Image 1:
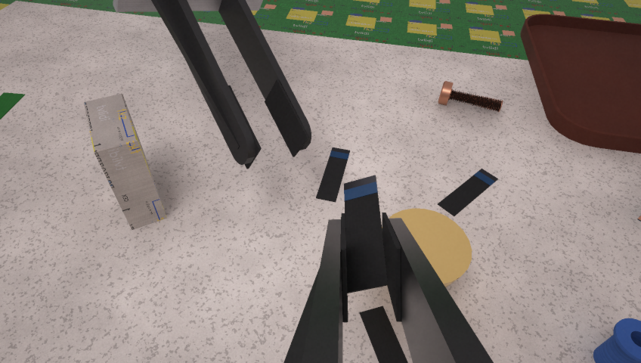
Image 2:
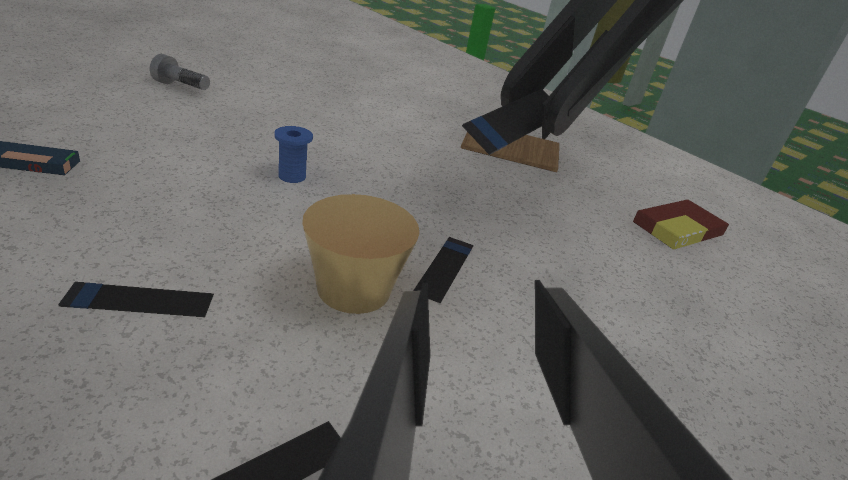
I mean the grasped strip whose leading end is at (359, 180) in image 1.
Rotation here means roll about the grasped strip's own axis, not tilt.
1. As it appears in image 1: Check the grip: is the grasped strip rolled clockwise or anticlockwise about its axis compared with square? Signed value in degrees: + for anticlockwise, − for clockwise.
+18.2
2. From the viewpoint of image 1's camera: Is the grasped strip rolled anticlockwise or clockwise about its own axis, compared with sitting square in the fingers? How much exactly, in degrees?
anticlockwise, 18.2°
